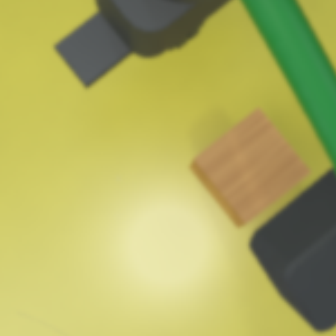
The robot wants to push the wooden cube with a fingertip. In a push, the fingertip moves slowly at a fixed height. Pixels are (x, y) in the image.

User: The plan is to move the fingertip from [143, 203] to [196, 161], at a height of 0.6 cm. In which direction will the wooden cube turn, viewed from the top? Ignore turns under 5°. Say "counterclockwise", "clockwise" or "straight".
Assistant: clockwise
